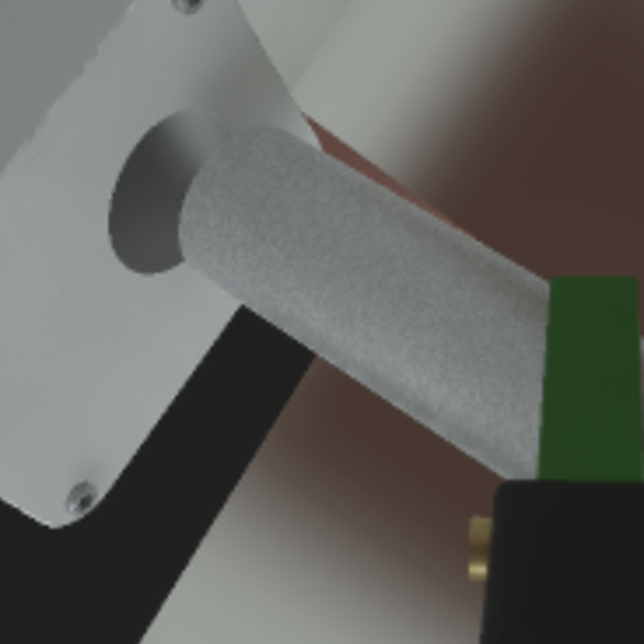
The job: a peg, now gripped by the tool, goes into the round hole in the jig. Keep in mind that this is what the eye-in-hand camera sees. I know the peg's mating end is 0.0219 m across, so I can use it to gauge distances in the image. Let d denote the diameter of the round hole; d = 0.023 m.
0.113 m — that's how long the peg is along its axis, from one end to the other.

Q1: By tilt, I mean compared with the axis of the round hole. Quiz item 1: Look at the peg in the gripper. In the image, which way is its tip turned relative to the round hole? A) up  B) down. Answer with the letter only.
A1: A
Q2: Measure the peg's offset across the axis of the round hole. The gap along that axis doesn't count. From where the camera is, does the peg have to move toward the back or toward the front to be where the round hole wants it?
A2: front
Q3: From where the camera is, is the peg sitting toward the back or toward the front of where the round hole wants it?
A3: back
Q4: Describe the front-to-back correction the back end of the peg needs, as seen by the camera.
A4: Leaning away from the camera
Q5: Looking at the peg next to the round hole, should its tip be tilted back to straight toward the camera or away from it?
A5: Its tip should be tilted back toward the camera.
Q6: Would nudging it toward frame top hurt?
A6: Yes
